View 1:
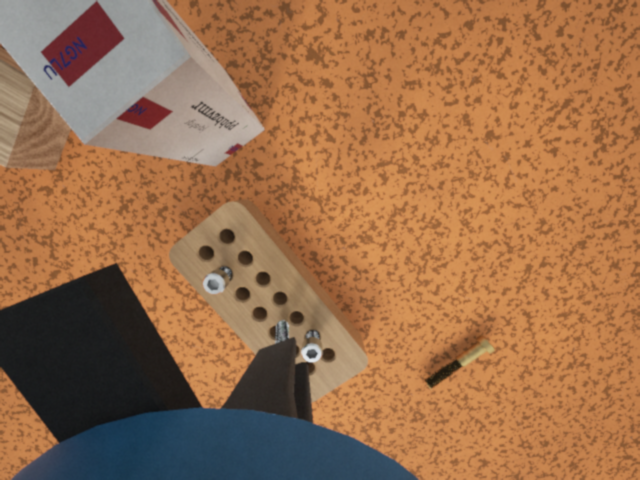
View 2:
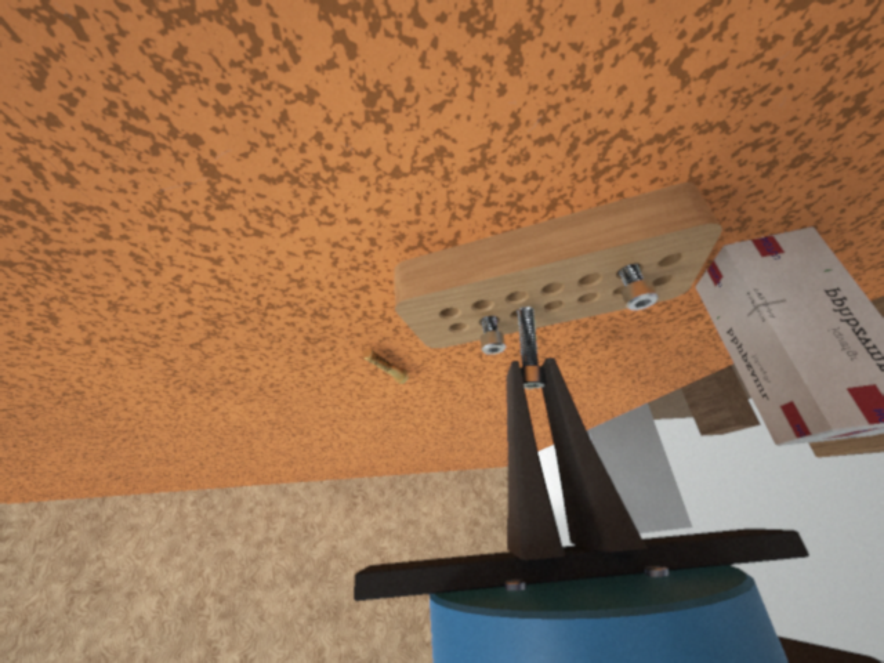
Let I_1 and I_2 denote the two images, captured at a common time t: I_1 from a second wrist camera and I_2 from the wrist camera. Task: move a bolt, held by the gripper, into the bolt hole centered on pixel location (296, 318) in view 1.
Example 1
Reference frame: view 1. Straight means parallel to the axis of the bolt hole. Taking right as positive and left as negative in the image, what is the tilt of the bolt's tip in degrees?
-8°

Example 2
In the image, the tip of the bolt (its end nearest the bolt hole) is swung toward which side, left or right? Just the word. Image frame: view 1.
left

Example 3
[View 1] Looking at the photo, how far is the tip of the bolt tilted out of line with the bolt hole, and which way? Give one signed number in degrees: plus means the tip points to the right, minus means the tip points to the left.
-8°

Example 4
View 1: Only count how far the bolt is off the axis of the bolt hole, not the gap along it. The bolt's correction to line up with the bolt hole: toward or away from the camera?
Toward

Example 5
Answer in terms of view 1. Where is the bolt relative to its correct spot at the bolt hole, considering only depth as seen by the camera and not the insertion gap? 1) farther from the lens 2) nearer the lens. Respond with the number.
1

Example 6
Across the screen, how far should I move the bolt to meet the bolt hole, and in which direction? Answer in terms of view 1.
5.8 mm to the right

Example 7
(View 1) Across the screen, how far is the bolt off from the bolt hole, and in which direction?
5.8 mm to the left
